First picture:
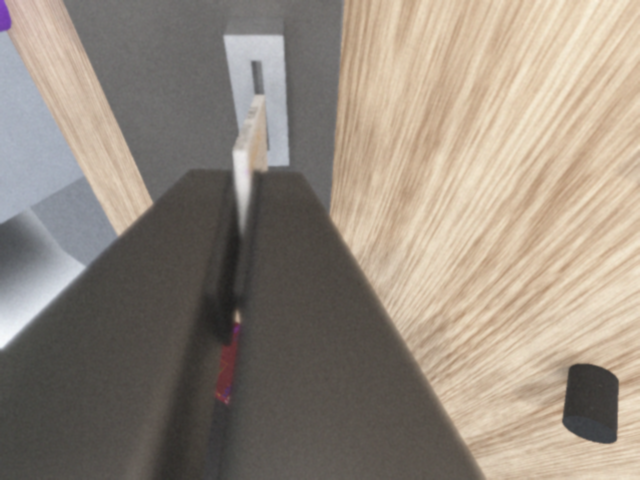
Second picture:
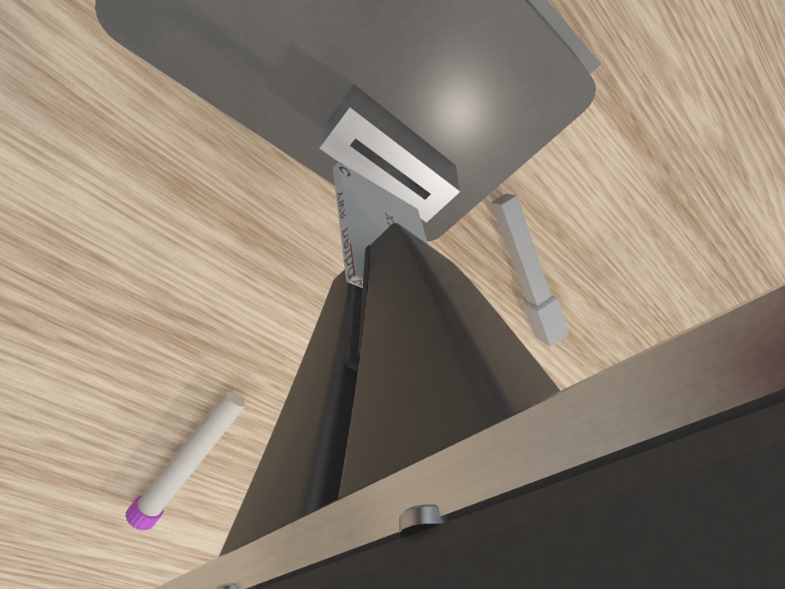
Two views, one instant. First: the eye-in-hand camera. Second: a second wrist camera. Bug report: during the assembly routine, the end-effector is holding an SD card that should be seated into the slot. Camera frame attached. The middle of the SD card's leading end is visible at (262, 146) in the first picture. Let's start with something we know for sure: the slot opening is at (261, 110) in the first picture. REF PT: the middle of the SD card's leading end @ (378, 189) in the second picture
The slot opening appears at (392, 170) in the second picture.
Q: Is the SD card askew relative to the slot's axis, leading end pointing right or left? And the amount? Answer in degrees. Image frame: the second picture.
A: Left, 10.5 degrees

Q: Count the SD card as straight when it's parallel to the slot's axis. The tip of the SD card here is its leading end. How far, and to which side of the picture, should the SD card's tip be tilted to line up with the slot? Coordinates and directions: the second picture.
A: 10.5° to the right

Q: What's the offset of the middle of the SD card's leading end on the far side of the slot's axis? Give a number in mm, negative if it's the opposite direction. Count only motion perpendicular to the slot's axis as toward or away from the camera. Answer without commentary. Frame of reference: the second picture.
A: -1.6

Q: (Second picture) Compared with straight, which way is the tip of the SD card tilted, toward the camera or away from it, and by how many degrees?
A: Toward the camera, 5.6°

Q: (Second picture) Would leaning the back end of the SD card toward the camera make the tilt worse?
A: No

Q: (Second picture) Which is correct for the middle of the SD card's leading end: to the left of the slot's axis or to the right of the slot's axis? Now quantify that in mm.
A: Left, 3.1 mm

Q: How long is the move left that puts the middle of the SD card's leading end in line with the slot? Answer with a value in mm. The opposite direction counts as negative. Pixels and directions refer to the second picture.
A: -3.1
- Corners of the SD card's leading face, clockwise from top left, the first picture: (255, 94), (264, 95), (268, 190), (260, 190)
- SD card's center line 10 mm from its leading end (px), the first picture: (258, 163)
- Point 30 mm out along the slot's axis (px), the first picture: (254, 185)
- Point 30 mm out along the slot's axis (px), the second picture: (388, 249)
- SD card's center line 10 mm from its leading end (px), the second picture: (384, 219)
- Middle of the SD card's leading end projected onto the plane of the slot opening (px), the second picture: (380, 164)
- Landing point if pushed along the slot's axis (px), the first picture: (264, 122)

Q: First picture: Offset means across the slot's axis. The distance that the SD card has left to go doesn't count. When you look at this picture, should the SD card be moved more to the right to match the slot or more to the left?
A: left

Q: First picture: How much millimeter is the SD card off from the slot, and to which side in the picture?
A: 1.1 mm to the right
